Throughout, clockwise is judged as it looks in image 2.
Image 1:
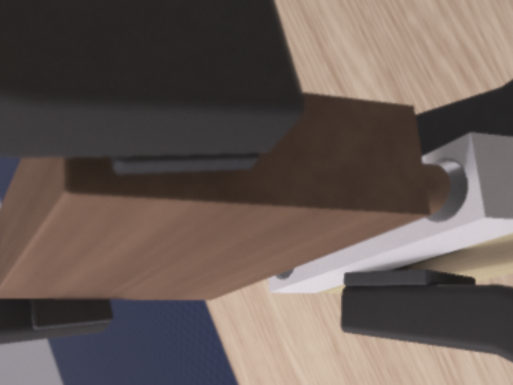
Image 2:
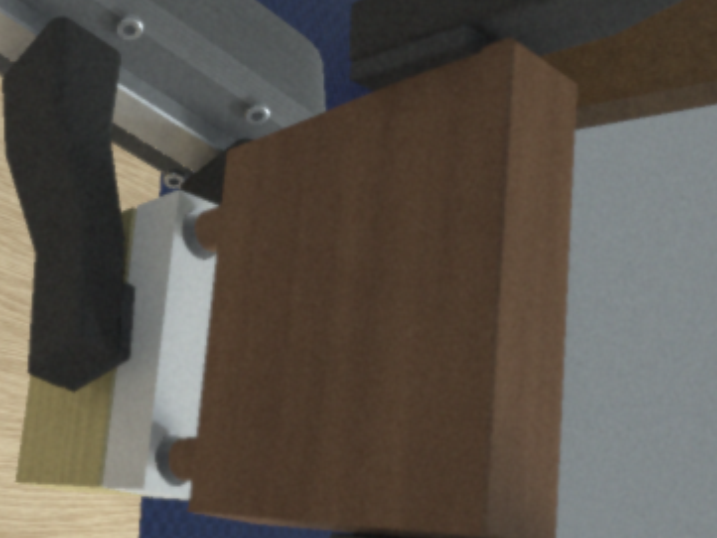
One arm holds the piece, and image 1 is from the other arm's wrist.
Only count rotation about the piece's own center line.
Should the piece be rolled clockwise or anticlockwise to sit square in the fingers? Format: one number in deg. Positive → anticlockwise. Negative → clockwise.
+7

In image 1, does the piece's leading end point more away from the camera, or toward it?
away

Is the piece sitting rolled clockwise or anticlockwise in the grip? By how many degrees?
7° clockwise
